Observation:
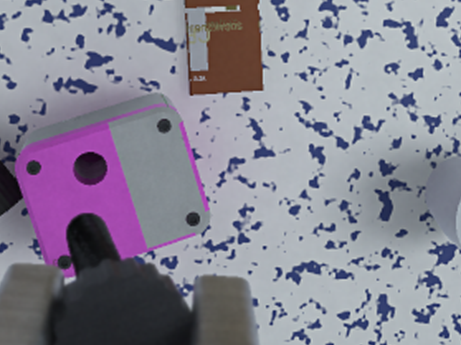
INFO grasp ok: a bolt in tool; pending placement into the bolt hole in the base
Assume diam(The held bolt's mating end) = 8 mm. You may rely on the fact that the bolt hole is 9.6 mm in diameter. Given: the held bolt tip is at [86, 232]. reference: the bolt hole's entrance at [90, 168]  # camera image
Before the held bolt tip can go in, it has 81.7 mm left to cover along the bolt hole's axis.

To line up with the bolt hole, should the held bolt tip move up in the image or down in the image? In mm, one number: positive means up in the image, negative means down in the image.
-5
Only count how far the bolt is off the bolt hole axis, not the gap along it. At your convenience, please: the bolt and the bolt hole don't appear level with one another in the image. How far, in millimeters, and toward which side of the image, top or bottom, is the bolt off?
Toward the top, 5 mm
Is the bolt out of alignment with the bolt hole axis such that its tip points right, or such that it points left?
left
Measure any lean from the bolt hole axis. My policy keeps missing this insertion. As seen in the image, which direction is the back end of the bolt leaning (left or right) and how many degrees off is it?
Right, 7 degrees
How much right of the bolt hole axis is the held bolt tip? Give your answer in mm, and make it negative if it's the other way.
1
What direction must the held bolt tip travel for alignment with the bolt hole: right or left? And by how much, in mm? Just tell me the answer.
1 mm left
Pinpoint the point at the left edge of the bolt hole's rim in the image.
[72, 169]
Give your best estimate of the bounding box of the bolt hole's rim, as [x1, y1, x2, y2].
[73, 151, 107, 185]
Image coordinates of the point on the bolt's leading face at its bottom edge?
[86, 251]
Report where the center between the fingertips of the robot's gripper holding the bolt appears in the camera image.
[128, 313]
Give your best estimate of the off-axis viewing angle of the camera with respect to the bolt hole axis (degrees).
12
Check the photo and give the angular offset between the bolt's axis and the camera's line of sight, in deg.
17
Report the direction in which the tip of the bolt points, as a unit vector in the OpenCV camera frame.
[-0.26, -0.08, 0.96]
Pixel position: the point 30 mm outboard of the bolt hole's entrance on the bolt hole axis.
[88, 193]
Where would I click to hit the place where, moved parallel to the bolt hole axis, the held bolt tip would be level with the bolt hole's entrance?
[91, 151]
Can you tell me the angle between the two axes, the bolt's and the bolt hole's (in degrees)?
7
